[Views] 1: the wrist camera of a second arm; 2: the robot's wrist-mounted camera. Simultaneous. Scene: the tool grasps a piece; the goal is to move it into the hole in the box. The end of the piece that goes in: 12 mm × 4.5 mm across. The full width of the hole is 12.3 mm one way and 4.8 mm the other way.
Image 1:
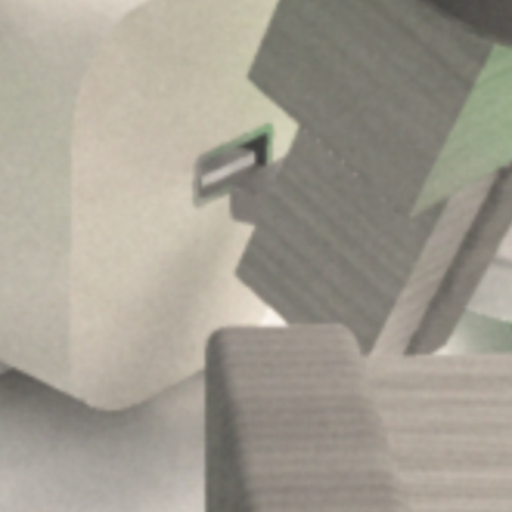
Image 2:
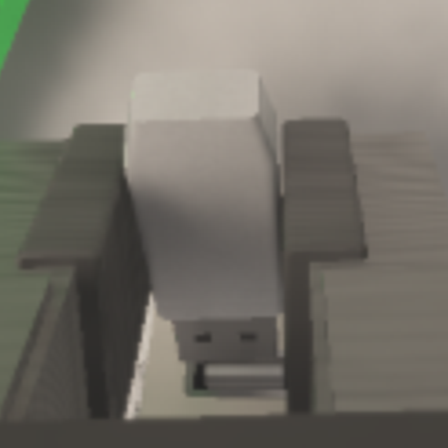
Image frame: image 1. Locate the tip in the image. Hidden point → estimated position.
[261, 184]

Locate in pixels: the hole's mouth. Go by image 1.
[233, 165]

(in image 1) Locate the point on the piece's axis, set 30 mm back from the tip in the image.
[470, 246]

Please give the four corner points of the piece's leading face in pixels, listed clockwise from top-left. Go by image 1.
[227, 184], [293, 149], [294, 183], [229, 219]

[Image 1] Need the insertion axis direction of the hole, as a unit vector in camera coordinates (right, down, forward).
[-0.73, -0.34, 0.59]

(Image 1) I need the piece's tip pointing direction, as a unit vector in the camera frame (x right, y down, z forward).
[-0.73, -0.26, 0.63]

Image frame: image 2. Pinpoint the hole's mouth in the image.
[243, 373]

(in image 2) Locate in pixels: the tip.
[229, 345]

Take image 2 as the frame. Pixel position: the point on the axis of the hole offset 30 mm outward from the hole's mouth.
[227, 209]

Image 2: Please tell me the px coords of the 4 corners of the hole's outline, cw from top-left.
[195, 357], [293, 357], [292, 390], [192, 390]

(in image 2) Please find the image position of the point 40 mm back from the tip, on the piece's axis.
[200, 133]

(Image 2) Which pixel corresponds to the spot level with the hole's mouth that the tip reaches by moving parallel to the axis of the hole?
[230, 359]

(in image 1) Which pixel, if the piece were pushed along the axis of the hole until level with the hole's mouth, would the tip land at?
[242, 176]

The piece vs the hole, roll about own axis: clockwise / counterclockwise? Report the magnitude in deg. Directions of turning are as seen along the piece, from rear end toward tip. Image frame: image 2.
counterclockwise, 2 degrees

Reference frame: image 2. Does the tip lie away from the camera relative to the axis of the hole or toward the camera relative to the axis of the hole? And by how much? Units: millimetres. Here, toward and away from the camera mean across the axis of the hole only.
away, 2.3 mm

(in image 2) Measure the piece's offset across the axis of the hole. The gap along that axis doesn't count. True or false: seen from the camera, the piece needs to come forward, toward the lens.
True

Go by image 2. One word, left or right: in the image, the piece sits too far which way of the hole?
left

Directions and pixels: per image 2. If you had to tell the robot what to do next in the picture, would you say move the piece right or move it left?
I'd say move it right.

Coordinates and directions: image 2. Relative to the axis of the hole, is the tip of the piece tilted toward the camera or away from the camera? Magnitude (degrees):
away, 5 degrees

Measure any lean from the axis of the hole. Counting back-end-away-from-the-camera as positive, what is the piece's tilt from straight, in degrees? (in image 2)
-5 degrees

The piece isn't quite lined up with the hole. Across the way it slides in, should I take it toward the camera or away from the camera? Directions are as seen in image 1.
toward

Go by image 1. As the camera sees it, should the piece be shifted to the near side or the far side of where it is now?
the near side

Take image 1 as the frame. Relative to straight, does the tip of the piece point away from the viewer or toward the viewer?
away
